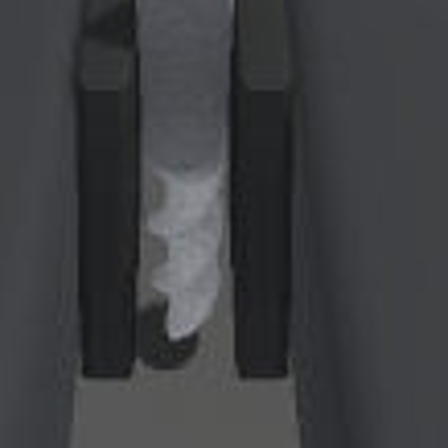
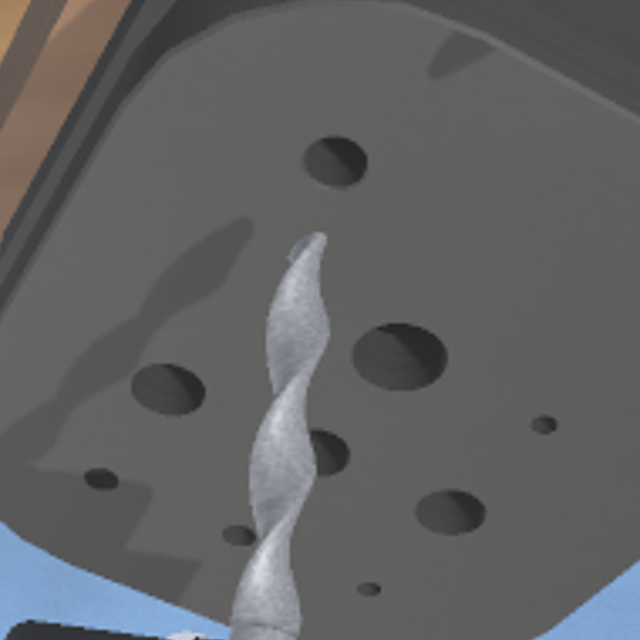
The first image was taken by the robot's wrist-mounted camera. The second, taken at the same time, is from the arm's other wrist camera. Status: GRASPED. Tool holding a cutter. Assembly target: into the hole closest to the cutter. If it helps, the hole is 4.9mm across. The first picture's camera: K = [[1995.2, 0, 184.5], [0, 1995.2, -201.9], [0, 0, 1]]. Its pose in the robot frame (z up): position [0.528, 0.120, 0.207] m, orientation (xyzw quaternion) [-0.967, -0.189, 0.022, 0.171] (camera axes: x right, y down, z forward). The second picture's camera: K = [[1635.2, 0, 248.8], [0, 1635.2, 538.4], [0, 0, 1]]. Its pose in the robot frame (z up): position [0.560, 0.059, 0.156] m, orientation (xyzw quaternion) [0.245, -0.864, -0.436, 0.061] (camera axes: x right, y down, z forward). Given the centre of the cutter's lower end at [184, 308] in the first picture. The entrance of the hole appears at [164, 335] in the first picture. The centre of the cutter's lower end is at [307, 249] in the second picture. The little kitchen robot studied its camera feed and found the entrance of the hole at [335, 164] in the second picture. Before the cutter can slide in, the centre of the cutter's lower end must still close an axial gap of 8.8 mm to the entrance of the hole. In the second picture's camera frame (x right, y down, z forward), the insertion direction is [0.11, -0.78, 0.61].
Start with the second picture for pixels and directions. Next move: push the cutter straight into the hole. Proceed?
Not yet. Swing the cutter's rear end 10.5° nearer to the camera, pivoting on its leading end. Shift the cutter 1.4 mm to the right and 1.0 mm nearer to the camera. Then slide it straight in.
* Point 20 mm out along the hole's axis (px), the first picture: [168, 309]
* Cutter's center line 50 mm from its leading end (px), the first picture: [184, 12]
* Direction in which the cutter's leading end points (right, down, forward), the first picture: [0.00, 0.50, 0.86]
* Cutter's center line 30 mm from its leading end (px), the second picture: [267, 611]
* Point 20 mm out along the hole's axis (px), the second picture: [314, 348]
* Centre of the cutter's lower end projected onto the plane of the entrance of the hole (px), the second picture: [317, 172]
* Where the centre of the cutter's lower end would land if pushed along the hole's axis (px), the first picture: [182, 320]
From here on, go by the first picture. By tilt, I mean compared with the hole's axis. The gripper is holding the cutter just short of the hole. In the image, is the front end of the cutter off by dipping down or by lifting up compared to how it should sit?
down
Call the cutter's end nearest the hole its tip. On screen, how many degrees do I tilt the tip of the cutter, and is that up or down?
10.5°, up
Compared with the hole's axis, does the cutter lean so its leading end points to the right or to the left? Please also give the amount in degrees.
Right, 1.2°
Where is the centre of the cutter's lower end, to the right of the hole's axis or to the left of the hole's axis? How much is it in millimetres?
Right, 1.3 mm
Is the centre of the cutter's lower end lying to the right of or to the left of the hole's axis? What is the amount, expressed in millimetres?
Right, 1.3 mm
